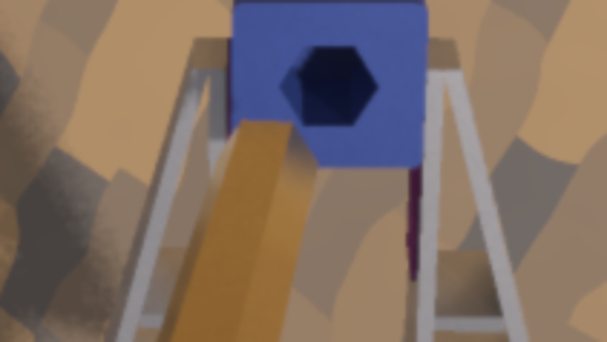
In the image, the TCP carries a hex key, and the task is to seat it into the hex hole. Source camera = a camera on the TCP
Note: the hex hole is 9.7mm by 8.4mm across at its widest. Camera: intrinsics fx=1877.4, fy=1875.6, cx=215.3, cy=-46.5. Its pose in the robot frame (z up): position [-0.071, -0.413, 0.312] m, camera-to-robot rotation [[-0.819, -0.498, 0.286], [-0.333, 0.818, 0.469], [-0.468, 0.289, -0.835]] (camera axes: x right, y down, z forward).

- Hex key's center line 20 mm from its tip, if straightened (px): (269, 269)
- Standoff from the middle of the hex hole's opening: 12 mm
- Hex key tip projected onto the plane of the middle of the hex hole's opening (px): (268, 100)
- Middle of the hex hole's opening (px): (328, 86)
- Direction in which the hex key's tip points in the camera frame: [0.15, -0.35, 0.92]

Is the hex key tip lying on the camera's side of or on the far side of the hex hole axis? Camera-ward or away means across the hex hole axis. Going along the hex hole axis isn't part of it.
Far side

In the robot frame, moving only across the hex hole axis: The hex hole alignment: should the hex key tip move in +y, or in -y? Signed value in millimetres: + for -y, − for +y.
+3
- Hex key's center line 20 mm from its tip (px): (237, 270)

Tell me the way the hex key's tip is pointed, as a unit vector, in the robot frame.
[0.32, 0.09, -0.94]

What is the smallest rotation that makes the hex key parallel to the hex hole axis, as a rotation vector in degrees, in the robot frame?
[3, -7, 1]

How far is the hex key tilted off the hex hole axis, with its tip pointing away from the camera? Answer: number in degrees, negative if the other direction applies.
0

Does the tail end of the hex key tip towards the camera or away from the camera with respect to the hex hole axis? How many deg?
0 degrees
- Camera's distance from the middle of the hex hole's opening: 18.1 cm

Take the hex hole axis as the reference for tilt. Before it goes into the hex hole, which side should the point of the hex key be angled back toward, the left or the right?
It should be angled back toward the left.
